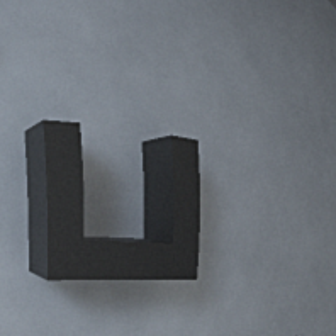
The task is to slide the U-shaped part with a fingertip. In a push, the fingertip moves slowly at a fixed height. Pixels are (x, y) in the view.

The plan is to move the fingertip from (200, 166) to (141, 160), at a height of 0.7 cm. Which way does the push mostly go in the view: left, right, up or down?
left

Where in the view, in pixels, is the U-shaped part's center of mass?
(117, 217)

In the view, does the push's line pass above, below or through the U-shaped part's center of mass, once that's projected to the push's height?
Above it

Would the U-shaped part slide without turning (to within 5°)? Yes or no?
No
